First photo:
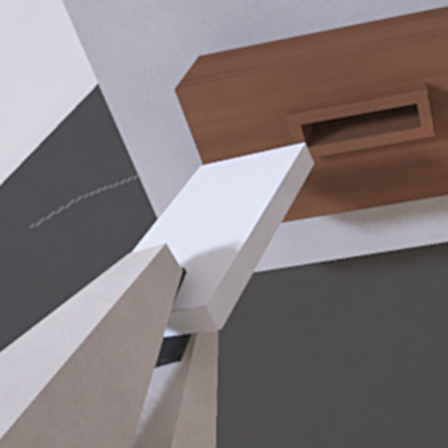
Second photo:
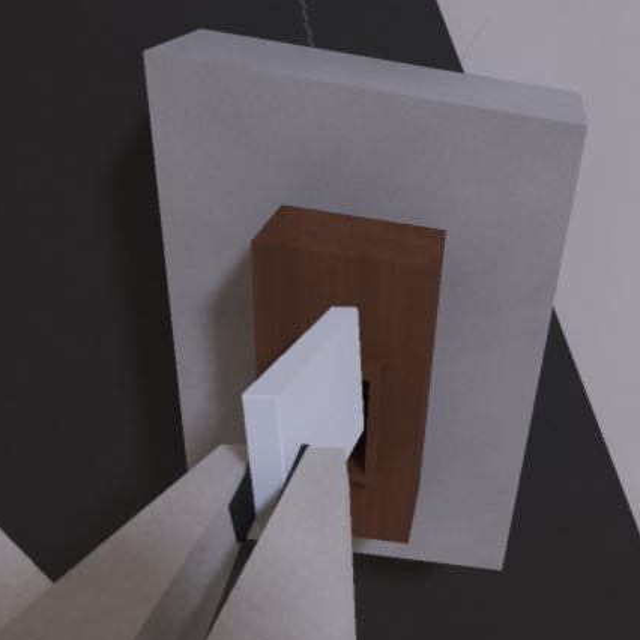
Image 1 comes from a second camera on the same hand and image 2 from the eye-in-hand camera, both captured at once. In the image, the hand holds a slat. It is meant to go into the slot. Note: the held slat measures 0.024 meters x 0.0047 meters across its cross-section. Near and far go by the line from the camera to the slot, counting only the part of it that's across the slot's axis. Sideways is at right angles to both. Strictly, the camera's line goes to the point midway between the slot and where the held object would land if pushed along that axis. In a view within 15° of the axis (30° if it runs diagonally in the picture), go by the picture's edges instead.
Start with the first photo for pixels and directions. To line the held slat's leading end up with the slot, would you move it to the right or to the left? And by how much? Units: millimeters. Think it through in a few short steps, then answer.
Leading end at (256, 164), slot at (360, 125)
Gap along the axis ≈ 10.4 mm
Pushed straight in, it lands at (264, 142)
Its miss has a component of 88.8 px to the left
Scale that way ≈ 4.82 px/mm
Offset = 88.8 / 4.82 = 18.4 mm
So: 18.4 mm right

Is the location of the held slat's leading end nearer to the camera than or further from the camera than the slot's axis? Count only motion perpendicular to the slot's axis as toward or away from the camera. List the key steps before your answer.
The first photo: leading end at (256, 164), slot at (360, 125)
The second photo: leading end at (348, 369), slot at (354, 428)
Let g be the gap along the axis, d the offset away from the first photo's camera, and s the offset to the right in the first photo
s ≈ -18.4 mm
In the first photo it looks 10.3 mm out along the axis: 0.4 g + 0.91 d + 0.14 s = 10.3
In the second photo it looks -10.3 mm out along the axis: 0.59 g - 0.21 d + 0.78 s = -10.3
Solving: g = 10.3 mm, d = 9.6 mm
So: further

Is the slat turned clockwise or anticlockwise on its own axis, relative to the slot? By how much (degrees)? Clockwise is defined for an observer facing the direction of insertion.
7° anticlockwise

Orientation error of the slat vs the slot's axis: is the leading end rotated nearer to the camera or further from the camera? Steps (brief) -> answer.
Leading end at (256, 164)
30 mm back along its center line: (195, 254)
If it were straight, that would be at (225, 245)
The difference has a component of 18.2 px further from the camera
At about 4.89 px/mm, that's 18.2 / 4.89 = 3.7 mm
Its back end leans asin(3.7 / 30) = 7° that way, so its leading end points nearer to the camera
So: nearer
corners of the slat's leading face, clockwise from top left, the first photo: (201, 165), (305, 142), (314, 163), (211, 184)
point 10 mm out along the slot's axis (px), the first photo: (358, 146)
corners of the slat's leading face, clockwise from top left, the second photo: (332, 306), (357, 307), (364, 428), (340, 427)
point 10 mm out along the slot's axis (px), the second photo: (345, 455)
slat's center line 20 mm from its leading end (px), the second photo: (321, 406)
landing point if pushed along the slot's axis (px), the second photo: (359, 343)

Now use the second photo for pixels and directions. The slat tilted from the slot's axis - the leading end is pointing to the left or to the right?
right
